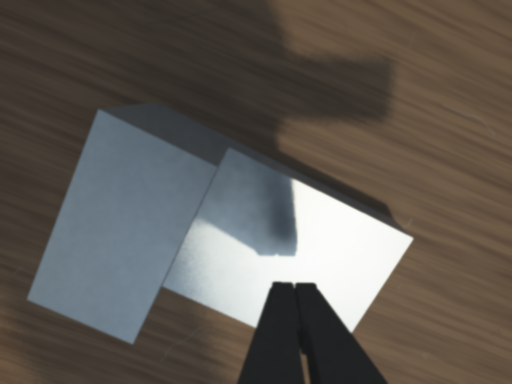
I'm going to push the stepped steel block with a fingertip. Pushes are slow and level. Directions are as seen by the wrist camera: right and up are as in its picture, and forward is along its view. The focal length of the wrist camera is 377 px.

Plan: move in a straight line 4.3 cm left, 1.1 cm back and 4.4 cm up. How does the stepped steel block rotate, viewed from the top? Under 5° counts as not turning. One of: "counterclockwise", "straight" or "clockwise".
counterclockwise

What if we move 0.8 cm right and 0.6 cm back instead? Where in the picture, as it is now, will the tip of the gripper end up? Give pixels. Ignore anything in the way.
(326, 298)

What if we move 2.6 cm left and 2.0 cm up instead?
(200, 220)

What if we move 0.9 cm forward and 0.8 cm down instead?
(290, 311)

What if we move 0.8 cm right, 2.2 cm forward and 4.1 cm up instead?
(310, 151)

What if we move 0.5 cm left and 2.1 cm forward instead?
(271, 275)

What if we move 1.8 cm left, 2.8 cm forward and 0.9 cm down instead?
(234, 298)
